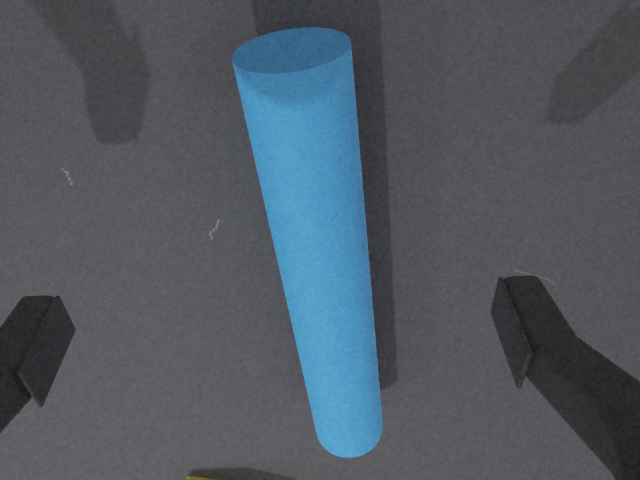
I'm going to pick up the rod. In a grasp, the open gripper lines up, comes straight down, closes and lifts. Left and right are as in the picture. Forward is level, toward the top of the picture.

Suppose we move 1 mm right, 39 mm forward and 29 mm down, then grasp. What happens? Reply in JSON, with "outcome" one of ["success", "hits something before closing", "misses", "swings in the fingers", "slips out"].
{"outcome": "success"}

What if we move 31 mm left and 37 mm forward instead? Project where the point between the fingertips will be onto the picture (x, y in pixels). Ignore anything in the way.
(76, 145)

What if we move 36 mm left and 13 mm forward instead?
(84, 258)

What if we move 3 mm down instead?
(280, 293)

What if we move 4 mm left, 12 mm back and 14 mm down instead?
(266, 294)
